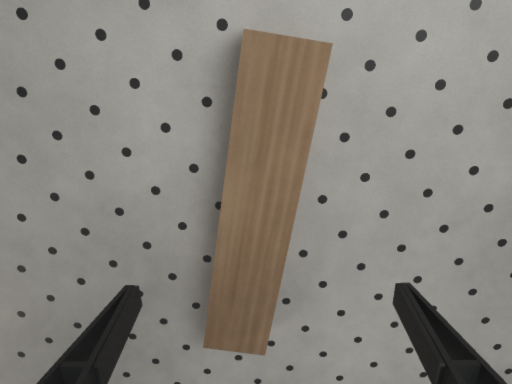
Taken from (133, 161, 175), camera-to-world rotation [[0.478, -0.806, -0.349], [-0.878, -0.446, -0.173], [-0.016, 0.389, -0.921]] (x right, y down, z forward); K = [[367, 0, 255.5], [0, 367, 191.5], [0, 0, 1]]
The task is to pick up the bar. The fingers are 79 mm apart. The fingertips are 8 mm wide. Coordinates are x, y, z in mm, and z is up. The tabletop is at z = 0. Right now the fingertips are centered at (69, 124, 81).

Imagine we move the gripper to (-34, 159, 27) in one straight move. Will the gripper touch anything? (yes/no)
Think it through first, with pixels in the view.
Path of the gripper's tip: (266, 294) to (113, 339)
Height above the table: 81 mm to 27 mm
Nothing is in the way.
Answer: no

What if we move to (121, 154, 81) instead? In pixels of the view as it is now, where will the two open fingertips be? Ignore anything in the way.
(104, 101) and (421, 94)

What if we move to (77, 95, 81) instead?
(232, 312) and (481, 310)

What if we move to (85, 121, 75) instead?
(173, 249) and (423, 246)

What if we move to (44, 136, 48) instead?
(115, 273) and (305, 271)

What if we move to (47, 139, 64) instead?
(95, 289) and (307, 287)

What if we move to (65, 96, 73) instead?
(216, 318) and (442, 317)

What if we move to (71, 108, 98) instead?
(178, 351) and (464, 350)

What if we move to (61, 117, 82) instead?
(151, 321) and (396, 320)
